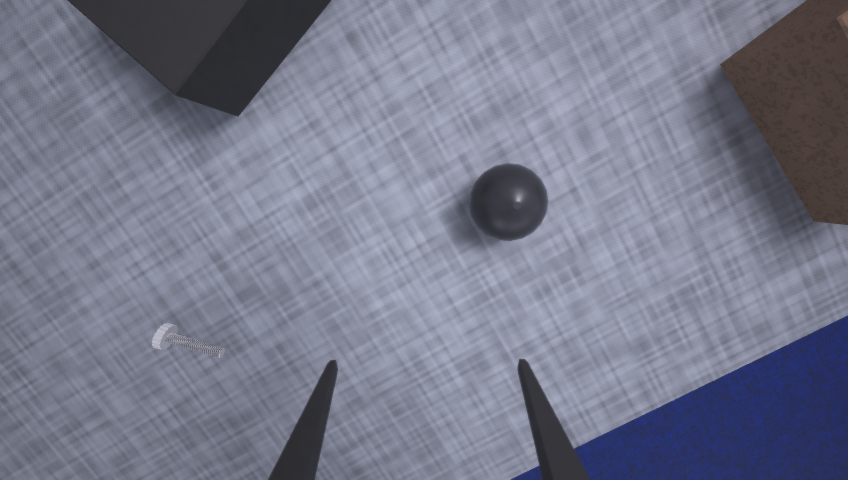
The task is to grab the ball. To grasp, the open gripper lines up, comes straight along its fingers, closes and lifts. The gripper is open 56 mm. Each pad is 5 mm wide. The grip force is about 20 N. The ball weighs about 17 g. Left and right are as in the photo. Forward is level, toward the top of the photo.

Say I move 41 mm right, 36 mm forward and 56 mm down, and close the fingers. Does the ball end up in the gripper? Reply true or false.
false

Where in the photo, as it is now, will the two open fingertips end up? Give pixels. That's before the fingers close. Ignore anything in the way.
[456, 226] and [582, 225]

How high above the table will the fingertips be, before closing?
39 mm

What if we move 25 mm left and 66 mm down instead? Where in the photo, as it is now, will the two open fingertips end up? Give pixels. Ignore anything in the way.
[319, 296] and [433, 295]

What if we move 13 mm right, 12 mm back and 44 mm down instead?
[392, 339] and [520, 339]

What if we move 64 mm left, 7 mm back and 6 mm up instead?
[115, 398] and [304, 397]

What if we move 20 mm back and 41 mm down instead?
[362, 358] and [492, 357]
